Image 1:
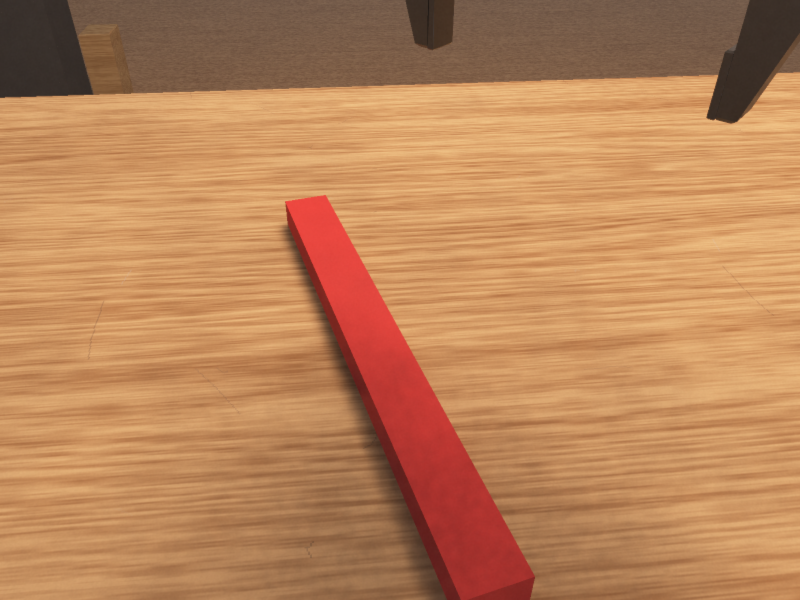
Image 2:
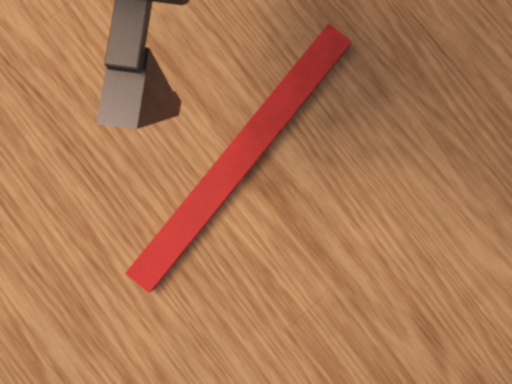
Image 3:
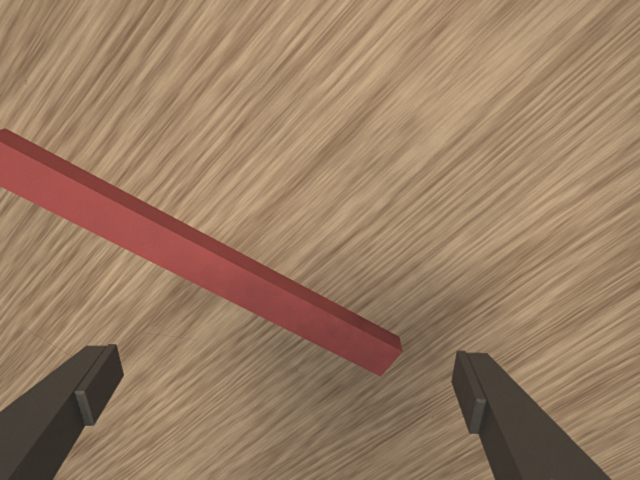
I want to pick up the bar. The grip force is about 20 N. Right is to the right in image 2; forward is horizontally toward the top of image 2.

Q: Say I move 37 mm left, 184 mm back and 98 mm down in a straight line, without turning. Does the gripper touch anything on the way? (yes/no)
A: no
